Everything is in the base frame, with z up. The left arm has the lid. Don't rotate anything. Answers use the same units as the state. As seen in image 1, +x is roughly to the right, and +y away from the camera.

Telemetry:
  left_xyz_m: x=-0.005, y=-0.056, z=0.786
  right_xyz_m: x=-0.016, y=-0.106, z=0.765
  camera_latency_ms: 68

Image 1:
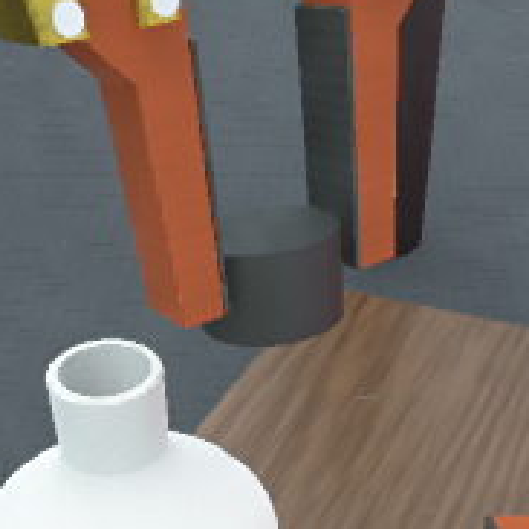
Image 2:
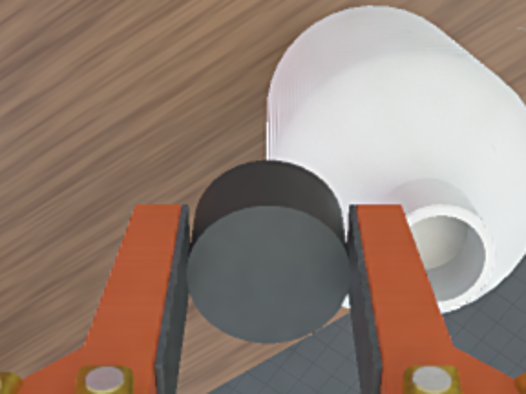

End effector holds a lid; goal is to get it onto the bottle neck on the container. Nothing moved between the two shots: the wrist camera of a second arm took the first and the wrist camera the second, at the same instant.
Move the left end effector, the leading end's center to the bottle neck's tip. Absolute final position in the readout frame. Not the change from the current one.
x=-0.037, y=-0.065, z=0.782

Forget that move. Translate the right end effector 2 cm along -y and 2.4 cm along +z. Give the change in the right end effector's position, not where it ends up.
x=0.000, y=-0.020, z=0.024
